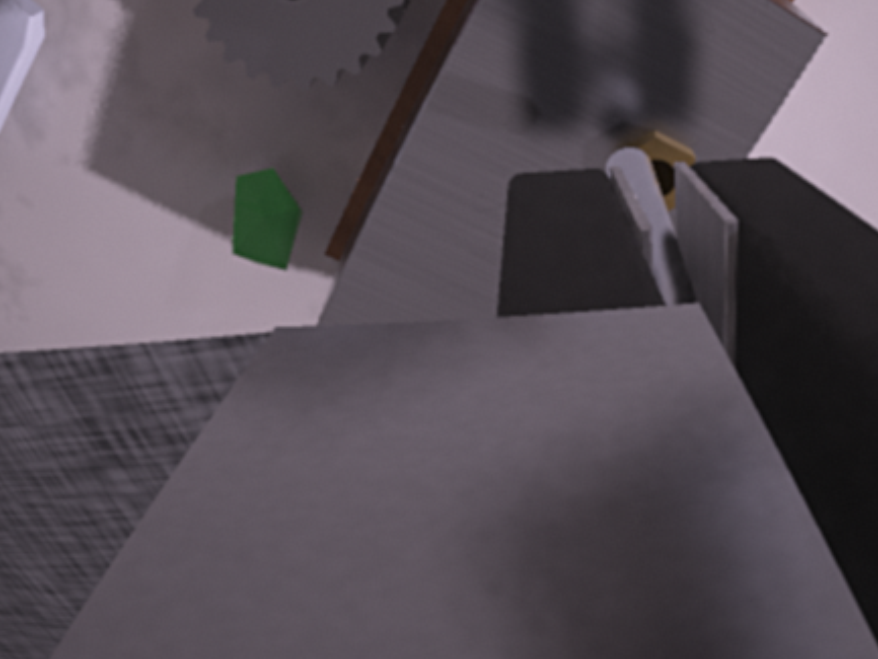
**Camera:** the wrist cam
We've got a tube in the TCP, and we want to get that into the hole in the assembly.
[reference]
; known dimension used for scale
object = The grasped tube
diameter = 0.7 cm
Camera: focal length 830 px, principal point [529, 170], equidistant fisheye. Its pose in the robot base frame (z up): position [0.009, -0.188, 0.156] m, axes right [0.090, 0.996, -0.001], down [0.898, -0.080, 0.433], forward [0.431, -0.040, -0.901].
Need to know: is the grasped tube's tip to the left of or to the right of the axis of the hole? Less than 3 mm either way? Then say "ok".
Left
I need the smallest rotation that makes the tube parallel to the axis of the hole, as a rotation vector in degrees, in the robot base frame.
[1, -1, 0]
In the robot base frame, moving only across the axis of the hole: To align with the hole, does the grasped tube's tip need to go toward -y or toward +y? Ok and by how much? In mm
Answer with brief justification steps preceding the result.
Move to the right ≈ 3.6 mm, along [-0.21, 0.98, 0.00]
Move further from the camera ≈ 6.3 mm, along [0.98, 0.21, 0.00]
y: 3.6 × 0.98 + 6.3 × 0.21 = 4.9 mm
Final answer: +y, 4.9 mm
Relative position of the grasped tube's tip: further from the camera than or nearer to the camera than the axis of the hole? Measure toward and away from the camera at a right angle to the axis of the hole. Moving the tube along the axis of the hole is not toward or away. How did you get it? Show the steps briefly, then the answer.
Tip at [628, 168], hole at [655, 179]
Gap along the axis ≈ 6.4 mm
Pushed straight in, it lands at [624, 151]
Its miss has a component of 35.2 px nearer to the camera
Scale that way ≈ 5.56 px/mm
Offset = 35.2 / 5.56 = 6.3 mm
Final answer: Nearer
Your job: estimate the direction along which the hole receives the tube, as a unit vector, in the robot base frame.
[0.00, 0.00, -1.00]
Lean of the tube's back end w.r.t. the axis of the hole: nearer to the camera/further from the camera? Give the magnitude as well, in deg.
Further, 1°
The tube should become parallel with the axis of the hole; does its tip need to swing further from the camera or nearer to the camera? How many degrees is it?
Further, 1°
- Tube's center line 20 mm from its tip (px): [647, 236]
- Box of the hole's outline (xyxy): [633, 159, 677, 198]
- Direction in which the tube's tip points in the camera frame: [-0.02, -0.45, 0.89]
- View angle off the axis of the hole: 28°
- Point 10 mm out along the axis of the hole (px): [664, 208]
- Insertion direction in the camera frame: [0.00, -0.43, 0.90]
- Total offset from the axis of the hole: 7.3 mm
